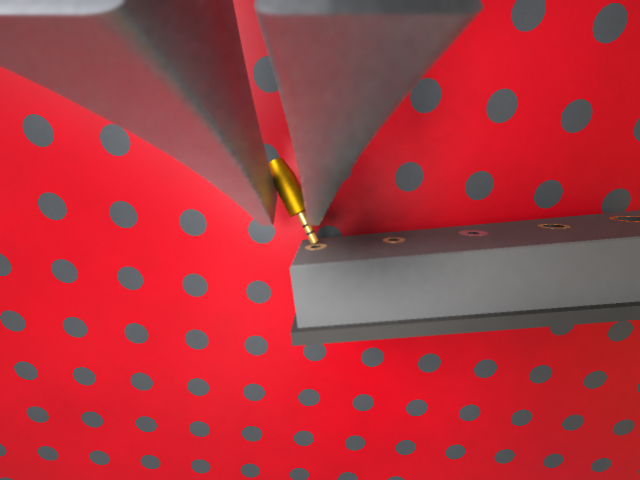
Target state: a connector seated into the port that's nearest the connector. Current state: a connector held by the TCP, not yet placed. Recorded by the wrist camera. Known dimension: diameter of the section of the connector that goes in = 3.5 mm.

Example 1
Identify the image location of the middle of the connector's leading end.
[315, 243]

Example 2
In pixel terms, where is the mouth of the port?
[315, 246]

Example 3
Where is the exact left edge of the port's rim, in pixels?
[310, 247]

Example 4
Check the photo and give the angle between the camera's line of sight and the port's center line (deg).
75 degrees

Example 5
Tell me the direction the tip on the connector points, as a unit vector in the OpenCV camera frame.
[0.43, 0.90, 0.11]

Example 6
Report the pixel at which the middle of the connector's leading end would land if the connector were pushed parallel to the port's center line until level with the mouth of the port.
[315, 244]

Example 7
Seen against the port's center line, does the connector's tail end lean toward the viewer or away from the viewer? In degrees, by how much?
Away, 8 degrees

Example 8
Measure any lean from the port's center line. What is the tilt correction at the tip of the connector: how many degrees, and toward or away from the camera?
8° away from the camera

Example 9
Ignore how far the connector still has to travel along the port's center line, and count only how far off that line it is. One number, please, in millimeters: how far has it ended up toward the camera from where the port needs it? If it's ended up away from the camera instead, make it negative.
-3.7 mm

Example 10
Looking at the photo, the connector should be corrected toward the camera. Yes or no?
Yes
